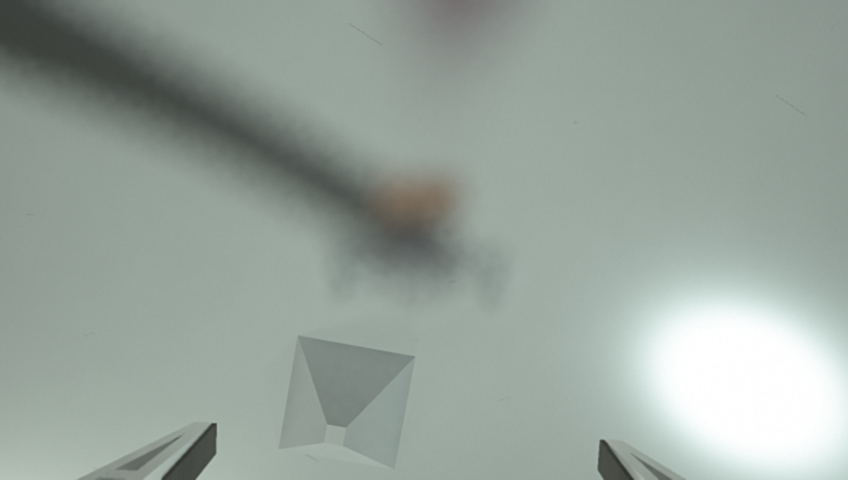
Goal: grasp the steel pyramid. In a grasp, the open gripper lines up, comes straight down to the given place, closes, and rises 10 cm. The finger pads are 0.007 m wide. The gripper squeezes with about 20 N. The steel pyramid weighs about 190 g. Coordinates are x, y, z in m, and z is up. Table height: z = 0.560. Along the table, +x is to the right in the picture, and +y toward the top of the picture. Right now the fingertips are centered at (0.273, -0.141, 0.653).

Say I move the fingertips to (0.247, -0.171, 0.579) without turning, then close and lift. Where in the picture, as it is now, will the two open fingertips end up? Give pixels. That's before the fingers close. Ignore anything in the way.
(225, 427) and (455, 437)

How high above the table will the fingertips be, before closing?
0.019 m

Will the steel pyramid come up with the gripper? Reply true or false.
false

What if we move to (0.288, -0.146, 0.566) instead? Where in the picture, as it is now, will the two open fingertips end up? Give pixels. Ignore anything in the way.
(344, 346) and (561, 356)
